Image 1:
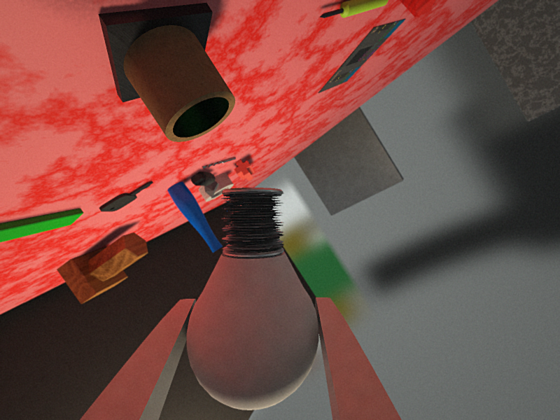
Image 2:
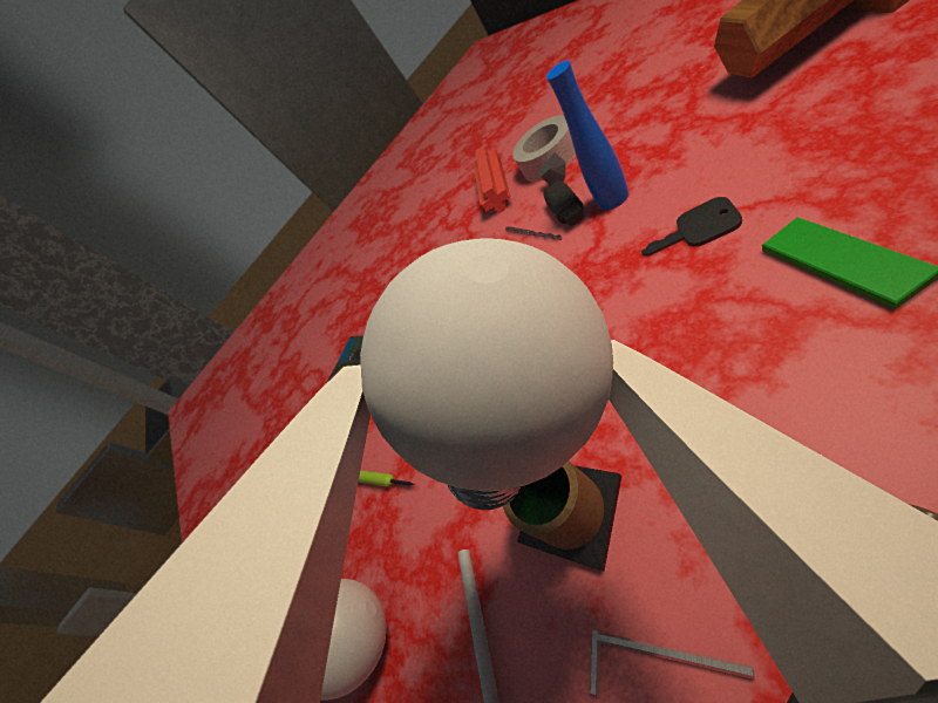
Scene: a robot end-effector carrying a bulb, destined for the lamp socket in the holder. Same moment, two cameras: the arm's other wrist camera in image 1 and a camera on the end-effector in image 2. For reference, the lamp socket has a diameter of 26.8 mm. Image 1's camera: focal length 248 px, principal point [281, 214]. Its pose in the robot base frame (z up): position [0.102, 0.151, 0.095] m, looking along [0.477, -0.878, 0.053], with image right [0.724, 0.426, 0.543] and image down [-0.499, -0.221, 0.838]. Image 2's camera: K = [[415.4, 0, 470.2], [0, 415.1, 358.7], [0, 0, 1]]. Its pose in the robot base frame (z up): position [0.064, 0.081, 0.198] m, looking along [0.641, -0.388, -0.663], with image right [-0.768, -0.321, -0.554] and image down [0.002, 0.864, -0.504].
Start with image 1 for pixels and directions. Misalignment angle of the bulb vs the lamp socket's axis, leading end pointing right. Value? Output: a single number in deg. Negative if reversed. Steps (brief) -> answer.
Leading end at [252, 190]
50 mm back along its center line: [254, 310]
If it were straight, that would be at [317, 289]
The difference has a component of 64.2 px left
At about 2.4 px/mm, that's 64.2 / 2.4 = 26.8 mm
Its rear end leans asin(26.8 / 50) = 32° that way, so its leading end points right
Answer: 32
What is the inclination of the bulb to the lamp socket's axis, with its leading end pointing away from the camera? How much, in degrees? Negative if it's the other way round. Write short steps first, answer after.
If it were straight, the bulb would be seen about 85° from end-on
It's seen about 85° from end-on
Its rear end leans 85 - 85 = 0°
Answer: 0
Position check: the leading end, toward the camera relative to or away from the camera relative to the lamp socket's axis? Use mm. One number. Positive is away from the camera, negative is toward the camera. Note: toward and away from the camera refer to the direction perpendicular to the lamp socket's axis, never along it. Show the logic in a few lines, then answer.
Image 1: leading end at [252, 190], lamp socket at [202, 118]
Image 2: leading end at [484, 472], lamp socket at [537, 489]
Let g be the gap along the axis, d the offset away from image 1's camera, and s the offset to the right in image 1
s ≈ 1.5 mm
In image 1 it looks 32.4 mm out along the axis: 0.92 g + 0.4 d = 32.4
In image 2 it looks 4.9 mm across the axis (down is positive): -0.72 d + 0.69 s = 4.9
Solving: g = 37.6 mm, d = -5.4 mm
Answer: -5.4
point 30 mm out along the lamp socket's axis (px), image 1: [240, 178]
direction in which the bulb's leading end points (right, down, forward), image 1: [-0.01, -1.00, -0.02]
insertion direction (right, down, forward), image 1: [-0.54, -0.84, -0.05]
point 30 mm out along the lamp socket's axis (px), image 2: [498, 463]
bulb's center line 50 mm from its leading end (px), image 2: [485, 384]
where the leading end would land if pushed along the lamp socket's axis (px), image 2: [536, 504]
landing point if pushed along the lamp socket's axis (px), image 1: [202, 111]
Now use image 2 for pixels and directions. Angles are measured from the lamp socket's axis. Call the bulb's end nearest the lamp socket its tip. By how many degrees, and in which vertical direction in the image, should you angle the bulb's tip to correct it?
21° up
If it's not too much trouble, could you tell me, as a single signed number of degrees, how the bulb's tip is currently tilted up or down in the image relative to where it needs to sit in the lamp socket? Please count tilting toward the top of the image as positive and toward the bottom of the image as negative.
-21°
